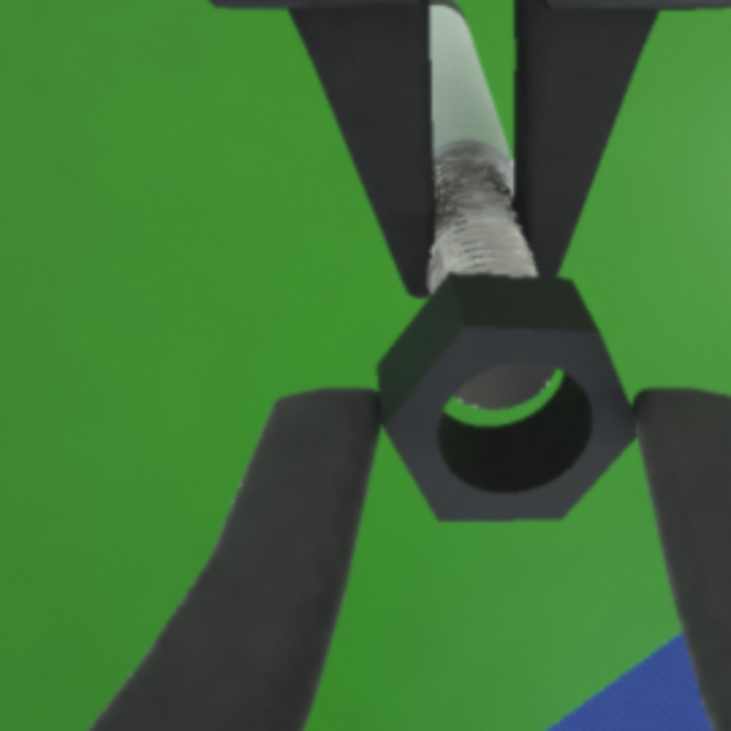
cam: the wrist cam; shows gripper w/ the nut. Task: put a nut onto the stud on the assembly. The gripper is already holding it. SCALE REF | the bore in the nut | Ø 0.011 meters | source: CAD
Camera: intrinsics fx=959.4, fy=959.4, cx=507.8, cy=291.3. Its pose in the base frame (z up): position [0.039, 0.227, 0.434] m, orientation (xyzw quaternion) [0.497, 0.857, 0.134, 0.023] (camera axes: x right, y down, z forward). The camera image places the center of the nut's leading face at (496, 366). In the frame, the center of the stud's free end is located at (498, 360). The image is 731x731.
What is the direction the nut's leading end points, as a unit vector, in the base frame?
[-0.14, -0.18, -0.97]

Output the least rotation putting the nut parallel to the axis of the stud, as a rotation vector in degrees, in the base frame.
[3, 2, -1]

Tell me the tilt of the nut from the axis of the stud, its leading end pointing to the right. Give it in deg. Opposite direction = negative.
-4

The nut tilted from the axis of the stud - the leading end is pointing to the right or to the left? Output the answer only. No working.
Left

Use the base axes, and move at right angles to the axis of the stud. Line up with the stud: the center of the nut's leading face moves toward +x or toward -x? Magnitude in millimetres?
0.2 mm -x

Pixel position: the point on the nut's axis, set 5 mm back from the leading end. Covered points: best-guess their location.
(507, 402)

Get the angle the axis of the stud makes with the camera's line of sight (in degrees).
32

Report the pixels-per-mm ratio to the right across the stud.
12.8

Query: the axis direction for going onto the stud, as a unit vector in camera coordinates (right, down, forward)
[-0.11, -0.46, 0.88]

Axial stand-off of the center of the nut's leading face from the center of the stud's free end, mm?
0.7 mm

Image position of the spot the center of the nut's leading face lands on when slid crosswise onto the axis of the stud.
(499, 365)

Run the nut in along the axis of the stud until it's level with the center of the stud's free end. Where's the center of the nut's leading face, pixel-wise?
(495, 361)

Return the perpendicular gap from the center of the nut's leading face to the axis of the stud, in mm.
0.3
